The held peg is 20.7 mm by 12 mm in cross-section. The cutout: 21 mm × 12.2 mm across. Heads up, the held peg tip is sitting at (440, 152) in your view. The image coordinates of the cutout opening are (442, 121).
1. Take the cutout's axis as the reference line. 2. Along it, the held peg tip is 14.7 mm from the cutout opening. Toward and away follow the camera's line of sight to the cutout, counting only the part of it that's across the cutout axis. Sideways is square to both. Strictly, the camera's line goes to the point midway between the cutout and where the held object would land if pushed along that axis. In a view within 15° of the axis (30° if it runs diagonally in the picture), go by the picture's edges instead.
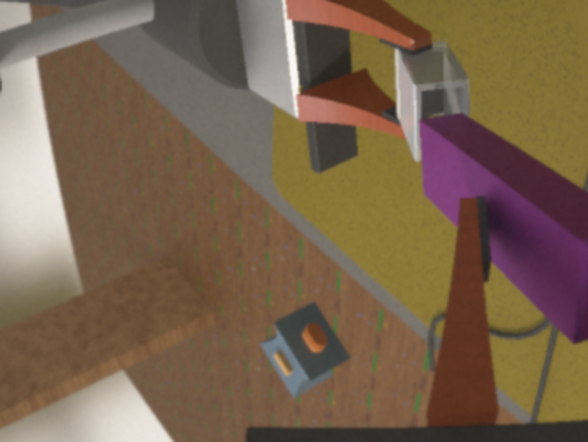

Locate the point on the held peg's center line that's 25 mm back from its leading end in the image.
(481, 184)
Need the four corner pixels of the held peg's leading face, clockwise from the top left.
(421, 121), (456, 116), (459, 181), (425, 187)
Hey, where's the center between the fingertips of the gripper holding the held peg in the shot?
(526, 205)
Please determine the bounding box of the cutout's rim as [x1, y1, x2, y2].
[420, 86, 464, 155]
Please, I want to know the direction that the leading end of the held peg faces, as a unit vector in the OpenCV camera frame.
[-0.35, -0.40, 0.85]
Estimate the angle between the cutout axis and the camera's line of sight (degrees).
32
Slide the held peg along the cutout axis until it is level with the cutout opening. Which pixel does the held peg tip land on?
(428, 125)
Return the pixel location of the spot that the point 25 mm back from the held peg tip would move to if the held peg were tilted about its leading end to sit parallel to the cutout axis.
(465, 206)
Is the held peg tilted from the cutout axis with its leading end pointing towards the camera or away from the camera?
Away
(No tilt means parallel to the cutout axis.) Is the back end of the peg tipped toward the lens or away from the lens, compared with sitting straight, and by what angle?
Toward the lens, 8°
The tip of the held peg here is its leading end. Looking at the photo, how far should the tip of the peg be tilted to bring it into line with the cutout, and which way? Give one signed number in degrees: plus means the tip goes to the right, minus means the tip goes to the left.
13°
